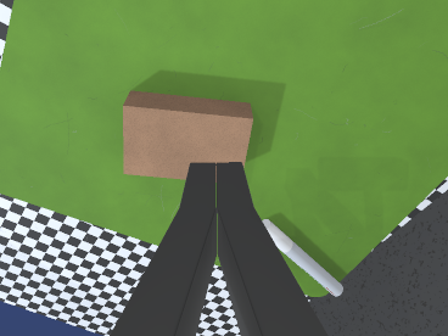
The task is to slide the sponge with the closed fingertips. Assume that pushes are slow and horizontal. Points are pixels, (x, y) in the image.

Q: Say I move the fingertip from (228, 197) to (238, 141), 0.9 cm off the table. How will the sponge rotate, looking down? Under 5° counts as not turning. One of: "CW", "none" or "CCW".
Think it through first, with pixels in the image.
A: In the image, it goes mostly up.
The center of mass is at (186, 138).
The push's line passes right of the center of mass.
Pushing up, right of the center of mass, turns it counterclockwise.
Answer: CCW
